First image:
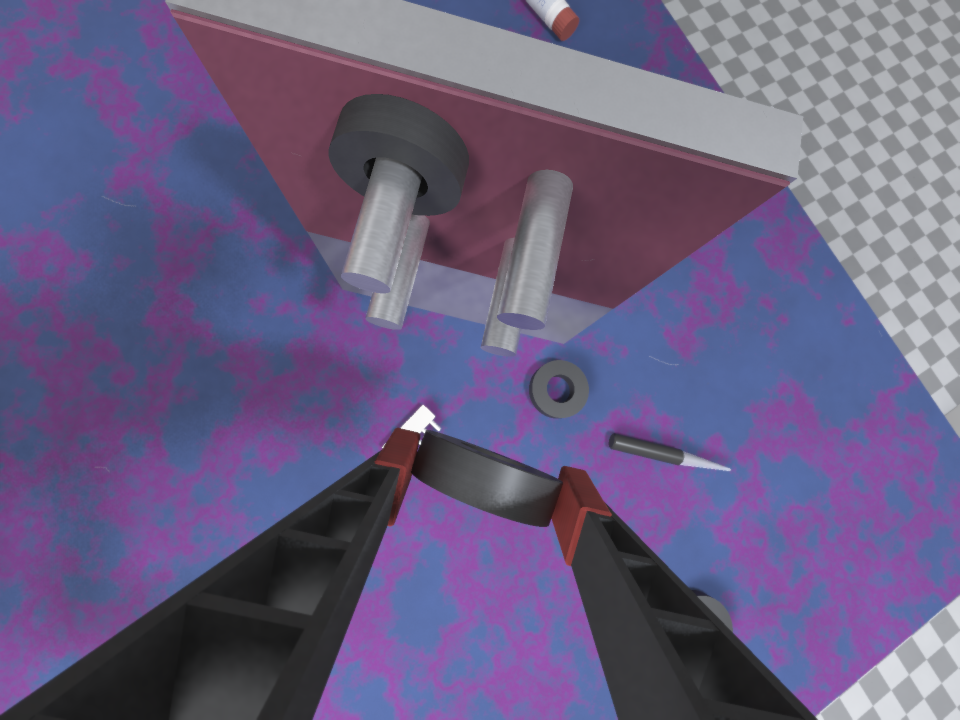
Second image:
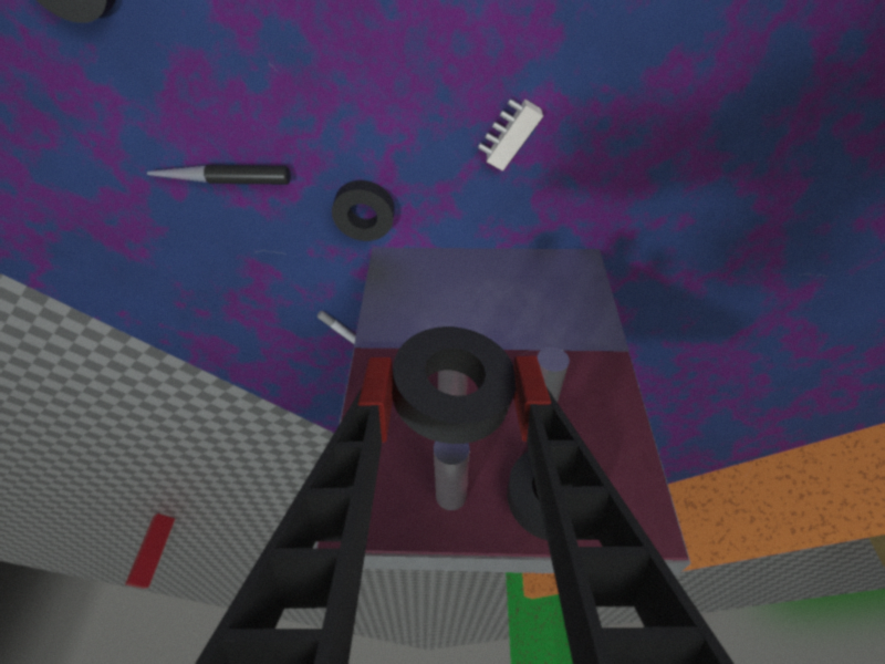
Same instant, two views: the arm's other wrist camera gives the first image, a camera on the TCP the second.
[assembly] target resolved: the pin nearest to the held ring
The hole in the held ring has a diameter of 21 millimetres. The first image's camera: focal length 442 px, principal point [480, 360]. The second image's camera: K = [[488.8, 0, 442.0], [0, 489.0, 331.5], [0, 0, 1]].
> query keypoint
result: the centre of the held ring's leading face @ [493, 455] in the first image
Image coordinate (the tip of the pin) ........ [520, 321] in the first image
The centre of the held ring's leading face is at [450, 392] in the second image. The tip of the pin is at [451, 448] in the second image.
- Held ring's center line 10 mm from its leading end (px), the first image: [482, 487]
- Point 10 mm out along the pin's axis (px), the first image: [514, 352]
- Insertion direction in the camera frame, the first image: [0.22, -0.96, 0.19]
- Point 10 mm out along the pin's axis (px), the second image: [451, 436]
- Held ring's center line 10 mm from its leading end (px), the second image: [454, 375]
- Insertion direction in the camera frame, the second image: [0.01, 0.66, 0.75]
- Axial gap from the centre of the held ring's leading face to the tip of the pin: 4.2 cm
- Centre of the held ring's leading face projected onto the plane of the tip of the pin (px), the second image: [450, 448]
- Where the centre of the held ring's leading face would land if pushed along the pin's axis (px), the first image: [522, 322]
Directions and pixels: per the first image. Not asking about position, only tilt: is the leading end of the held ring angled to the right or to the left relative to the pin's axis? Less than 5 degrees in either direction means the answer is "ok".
Right
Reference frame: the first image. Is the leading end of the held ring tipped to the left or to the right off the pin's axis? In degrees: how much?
Right, 8 degrees
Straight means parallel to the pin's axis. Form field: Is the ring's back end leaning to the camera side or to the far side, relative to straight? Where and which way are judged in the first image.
The back end leans 2° to the far side.
